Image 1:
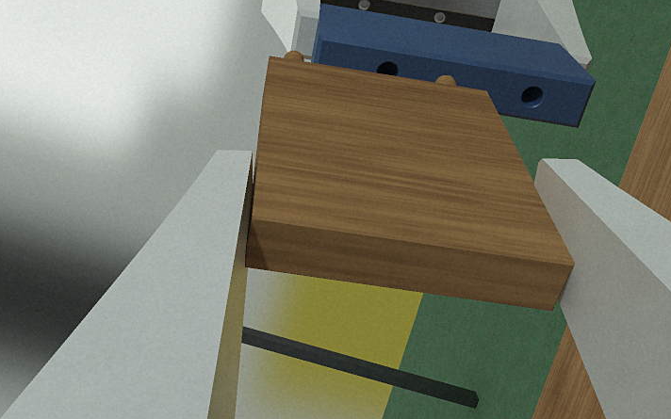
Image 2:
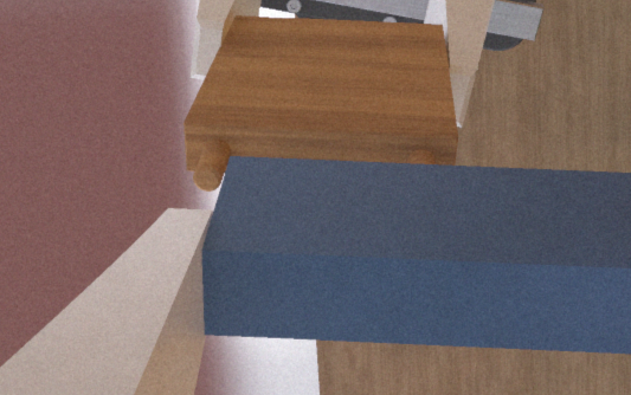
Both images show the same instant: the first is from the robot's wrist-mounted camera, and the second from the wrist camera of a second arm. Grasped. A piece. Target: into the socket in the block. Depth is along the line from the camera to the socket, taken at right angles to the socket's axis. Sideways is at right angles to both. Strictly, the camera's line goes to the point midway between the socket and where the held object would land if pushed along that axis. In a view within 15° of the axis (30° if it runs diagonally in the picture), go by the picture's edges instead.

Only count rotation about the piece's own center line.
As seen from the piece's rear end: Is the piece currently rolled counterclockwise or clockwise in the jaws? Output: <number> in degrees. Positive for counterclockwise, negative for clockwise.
-8
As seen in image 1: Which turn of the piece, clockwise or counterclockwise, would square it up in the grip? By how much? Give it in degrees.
counterclockwise, 8 degrees
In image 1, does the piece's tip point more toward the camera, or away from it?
away
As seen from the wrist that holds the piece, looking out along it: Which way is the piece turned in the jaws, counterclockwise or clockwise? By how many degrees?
clockwise, 8 degrees
